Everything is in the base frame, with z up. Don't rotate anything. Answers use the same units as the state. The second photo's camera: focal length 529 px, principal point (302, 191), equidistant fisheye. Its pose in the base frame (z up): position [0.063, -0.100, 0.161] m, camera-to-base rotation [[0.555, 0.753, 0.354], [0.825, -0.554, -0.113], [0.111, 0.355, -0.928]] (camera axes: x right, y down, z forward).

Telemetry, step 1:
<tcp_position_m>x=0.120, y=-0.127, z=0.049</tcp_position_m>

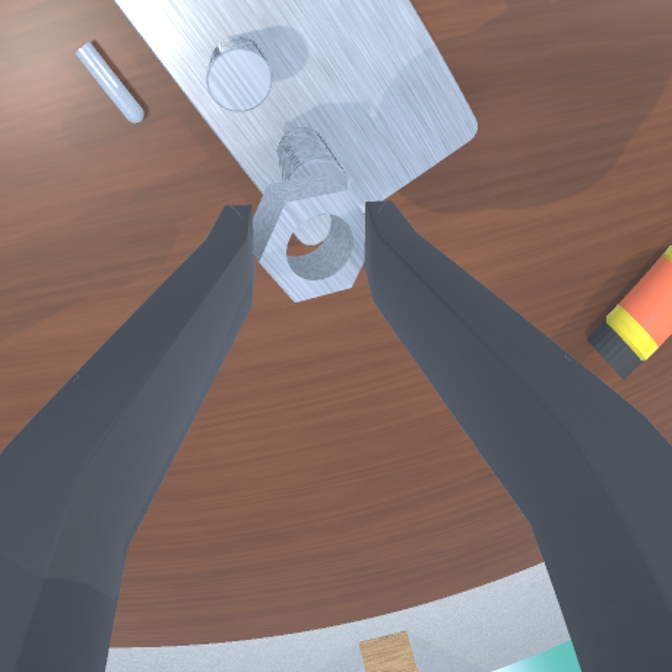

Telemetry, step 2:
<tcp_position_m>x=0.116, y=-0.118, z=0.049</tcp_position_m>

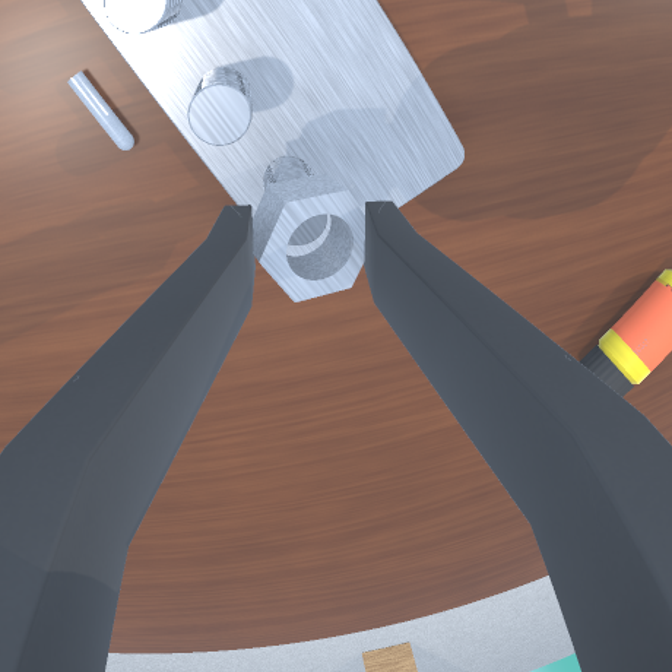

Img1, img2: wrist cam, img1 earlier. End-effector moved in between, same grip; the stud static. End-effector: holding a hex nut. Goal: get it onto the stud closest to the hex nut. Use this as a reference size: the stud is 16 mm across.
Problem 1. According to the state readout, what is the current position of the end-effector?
x=0.116, y=-0.118, z=0.049

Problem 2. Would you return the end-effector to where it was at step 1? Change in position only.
x=0.004, y=-0.009, z=0.000
